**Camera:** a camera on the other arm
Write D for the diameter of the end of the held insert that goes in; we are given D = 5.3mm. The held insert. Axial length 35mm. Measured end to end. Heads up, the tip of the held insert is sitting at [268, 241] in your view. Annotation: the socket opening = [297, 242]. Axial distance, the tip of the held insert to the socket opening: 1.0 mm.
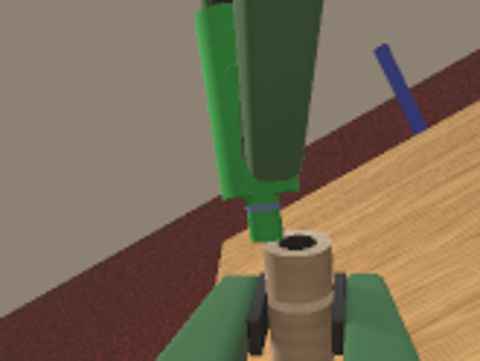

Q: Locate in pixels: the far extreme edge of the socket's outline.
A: [296, 235]

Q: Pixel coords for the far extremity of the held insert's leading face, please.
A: [268, 240]

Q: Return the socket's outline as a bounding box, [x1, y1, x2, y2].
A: [279, 235, 315, 249]

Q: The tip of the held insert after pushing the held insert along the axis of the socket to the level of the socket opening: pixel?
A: [268, 247]

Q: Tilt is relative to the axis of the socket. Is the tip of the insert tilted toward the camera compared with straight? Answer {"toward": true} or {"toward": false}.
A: {"toward": true}
